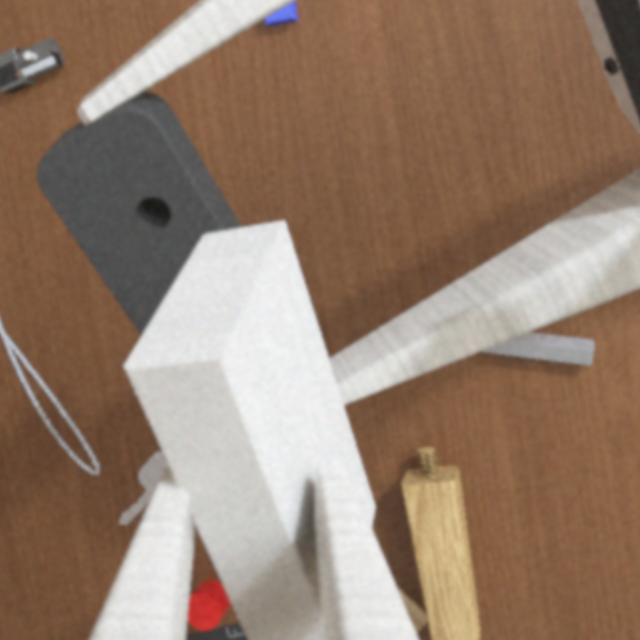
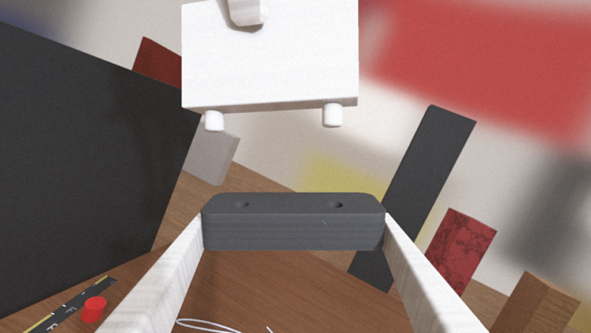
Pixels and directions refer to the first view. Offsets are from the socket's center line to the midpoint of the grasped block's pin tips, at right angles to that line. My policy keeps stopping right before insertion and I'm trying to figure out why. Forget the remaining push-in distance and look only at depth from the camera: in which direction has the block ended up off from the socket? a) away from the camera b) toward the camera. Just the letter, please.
b
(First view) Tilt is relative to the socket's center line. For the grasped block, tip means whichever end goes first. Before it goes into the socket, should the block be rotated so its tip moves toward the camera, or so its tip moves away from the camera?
It should be rotated so its tip moves away from the camera.
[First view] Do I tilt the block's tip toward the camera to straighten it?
No.
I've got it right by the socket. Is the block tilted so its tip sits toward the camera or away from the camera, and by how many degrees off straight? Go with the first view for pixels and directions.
Tip toward the camera, 7.9°
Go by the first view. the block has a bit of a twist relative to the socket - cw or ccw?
cw
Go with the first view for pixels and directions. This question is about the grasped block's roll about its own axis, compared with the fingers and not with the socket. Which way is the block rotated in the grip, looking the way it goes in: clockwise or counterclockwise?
counterclockwise
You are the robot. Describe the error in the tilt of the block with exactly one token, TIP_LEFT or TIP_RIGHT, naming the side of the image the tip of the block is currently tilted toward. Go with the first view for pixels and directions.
TIP_RIGHT
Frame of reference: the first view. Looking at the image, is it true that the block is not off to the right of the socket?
No
